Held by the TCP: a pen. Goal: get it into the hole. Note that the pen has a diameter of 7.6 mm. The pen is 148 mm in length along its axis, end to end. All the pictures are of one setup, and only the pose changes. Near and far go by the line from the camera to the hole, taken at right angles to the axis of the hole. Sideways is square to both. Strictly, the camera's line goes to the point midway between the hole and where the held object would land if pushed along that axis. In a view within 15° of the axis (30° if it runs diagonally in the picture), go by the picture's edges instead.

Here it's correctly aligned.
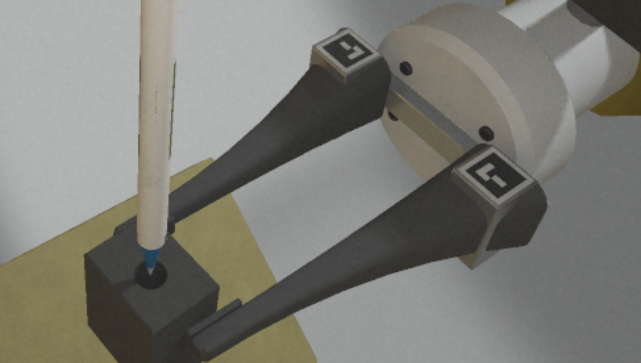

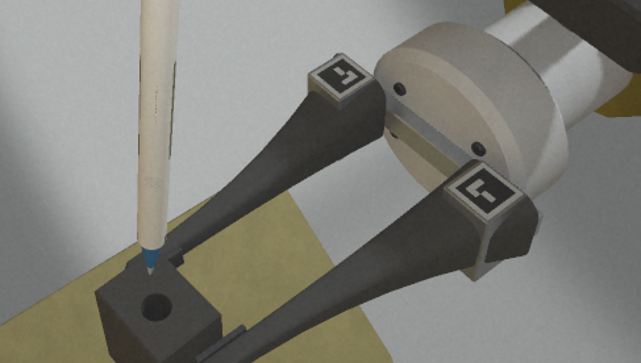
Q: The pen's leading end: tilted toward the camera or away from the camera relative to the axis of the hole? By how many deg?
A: Away, 1 degree
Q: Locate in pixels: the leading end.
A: (150, 273)

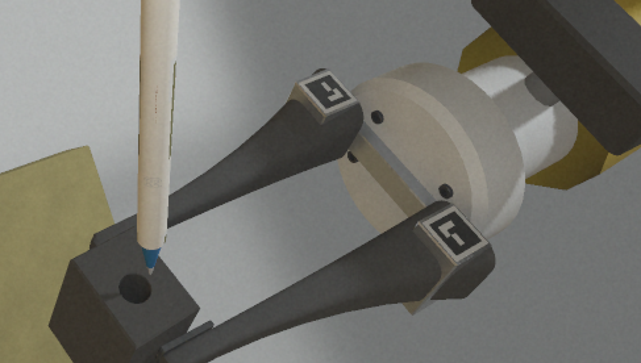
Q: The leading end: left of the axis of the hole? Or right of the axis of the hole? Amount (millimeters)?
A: Right, 2 mm
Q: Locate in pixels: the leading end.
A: (150, 273)

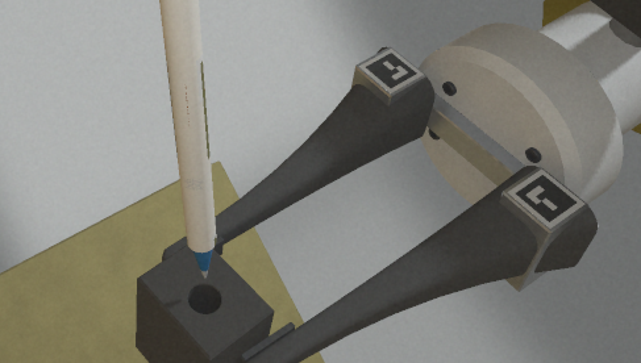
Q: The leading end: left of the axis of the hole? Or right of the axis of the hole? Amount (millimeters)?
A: 0 mm
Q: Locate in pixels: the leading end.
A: (205, 276)
